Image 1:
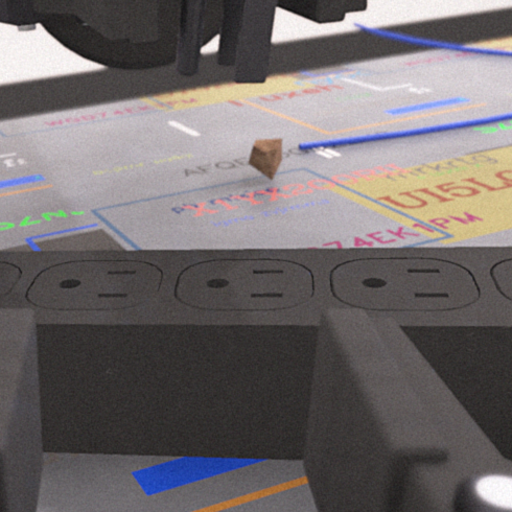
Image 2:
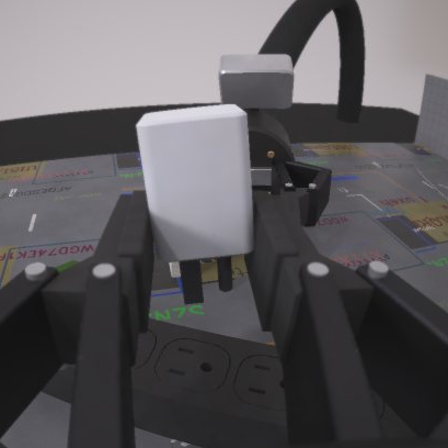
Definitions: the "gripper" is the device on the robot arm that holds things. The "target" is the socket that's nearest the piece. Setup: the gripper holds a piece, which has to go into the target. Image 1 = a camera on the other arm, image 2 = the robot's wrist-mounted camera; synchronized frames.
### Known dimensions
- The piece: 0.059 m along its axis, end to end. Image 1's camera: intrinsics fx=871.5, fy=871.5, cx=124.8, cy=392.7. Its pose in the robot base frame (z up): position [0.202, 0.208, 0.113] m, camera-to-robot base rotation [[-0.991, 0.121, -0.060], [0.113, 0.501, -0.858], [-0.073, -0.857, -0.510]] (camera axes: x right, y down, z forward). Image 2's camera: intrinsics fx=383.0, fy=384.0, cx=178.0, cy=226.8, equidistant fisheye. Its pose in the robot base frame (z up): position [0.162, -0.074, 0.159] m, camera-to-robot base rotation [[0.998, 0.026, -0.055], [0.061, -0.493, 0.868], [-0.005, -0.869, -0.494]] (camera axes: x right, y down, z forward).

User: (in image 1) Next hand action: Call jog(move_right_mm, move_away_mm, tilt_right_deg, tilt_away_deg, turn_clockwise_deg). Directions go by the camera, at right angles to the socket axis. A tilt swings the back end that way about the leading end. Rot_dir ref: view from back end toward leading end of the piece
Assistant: jog(5.5, -3.7, -8, 4, 19)
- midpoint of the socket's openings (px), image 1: [244, 283]
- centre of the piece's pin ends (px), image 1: [215, 73]
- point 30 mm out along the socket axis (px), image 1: [243, 148]
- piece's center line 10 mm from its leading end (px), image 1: [221, 20]
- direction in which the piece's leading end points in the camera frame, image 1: [-0.05, 0.82, 0.58]
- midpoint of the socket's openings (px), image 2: [193, 363]
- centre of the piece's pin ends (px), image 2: [208, 290]
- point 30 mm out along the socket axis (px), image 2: [194, 312]
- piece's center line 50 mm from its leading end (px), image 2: [193, 143]
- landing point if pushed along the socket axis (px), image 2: [203, 372]
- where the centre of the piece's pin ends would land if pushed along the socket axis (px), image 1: [219, 277]

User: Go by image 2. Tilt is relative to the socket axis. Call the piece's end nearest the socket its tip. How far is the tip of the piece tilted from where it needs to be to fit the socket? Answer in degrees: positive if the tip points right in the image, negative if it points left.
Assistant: +7°

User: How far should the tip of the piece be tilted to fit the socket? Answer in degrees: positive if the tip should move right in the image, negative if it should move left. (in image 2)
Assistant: -7°
